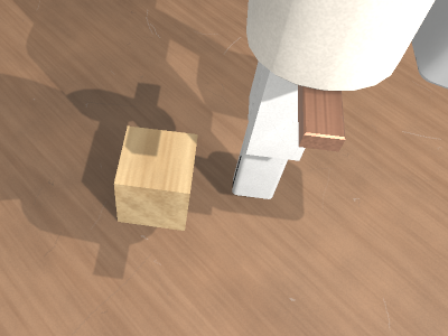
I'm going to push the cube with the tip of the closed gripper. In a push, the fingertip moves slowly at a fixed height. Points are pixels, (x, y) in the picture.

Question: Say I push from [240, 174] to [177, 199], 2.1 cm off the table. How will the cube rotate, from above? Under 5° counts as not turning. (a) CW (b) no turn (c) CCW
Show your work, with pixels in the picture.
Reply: In the picture, it goes mostly left.
The center of mass is at [156, 179].
The push's line passes below the center of mass.
Pushing left, below the center of mass, turns it clockwise.
Answer: a
